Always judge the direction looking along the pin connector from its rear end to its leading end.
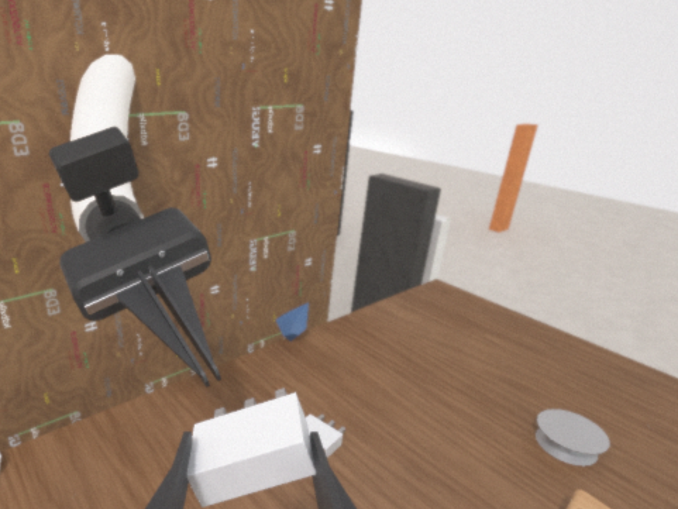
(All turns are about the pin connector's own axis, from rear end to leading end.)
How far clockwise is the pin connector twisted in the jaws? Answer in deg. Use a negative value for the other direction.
-20
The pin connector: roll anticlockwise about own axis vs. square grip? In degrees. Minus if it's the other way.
+20
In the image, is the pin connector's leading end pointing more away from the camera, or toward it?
Away
